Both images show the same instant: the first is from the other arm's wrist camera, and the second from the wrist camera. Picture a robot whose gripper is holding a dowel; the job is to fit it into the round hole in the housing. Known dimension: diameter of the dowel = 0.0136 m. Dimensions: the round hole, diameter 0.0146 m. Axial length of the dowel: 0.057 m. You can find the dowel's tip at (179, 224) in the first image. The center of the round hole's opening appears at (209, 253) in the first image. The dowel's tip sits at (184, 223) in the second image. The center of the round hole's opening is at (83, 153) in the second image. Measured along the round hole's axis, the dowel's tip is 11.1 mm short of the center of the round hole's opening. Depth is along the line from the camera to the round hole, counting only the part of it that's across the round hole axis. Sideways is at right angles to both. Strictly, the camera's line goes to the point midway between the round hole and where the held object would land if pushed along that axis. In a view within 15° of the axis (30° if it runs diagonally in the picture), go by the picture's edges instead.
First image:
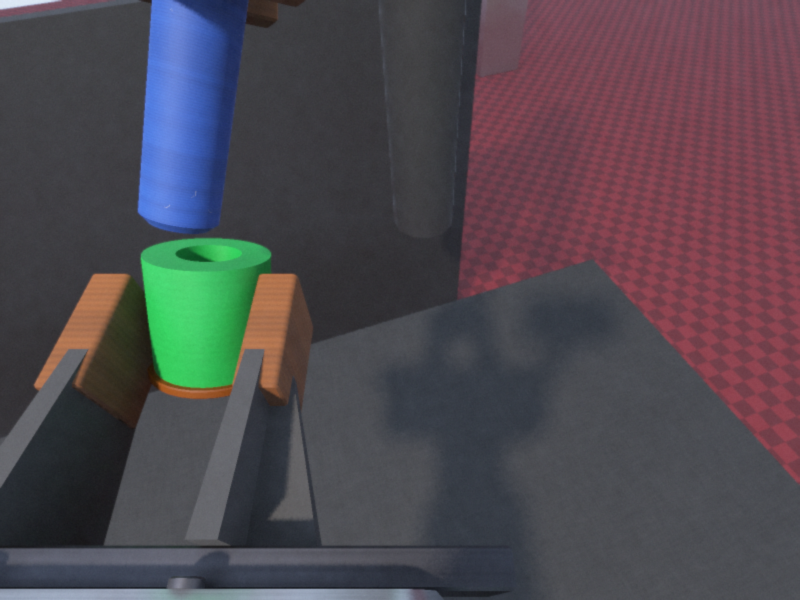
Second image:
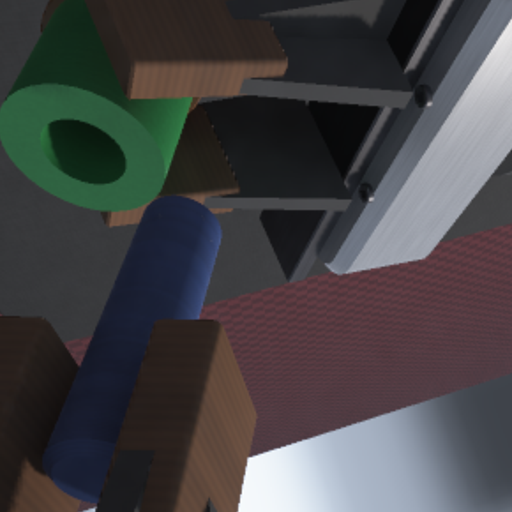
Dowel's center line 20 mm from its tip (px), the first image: (190, 113)
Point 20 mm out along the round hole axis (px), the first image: (204, 166)
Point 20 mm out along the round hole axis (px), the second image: (49, 232)
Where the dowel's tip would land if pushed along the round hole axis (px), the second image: (196, 181)
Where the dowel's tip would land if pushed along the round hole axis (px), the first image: (184, 280)

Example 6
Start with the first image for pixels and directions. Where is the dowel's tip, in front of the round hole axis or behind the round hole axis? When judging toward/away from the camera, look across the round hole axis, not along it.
In front

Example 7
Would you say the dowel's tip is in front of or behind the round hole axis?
In front

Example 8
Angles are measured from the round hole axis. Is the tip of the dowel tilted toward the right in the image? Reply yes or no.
no

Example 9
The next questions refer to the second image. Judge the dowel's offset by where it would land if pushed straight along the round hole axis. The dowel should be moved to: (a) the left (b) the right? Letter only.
a

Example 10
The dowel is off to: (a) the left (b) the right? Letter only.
b
